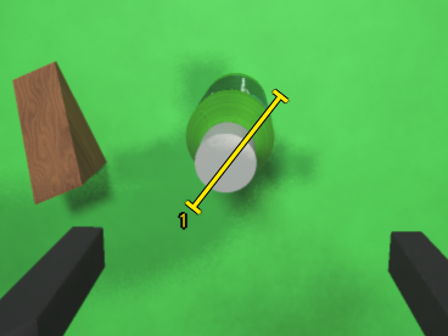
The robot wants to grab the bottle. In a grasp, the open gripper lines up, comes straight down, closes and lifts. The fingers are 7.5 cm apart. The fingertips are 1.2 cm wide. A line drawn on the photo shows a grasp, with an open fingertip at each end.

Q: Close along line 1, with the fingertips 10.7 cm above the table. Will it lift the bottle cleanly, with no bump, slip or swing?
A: Yes.
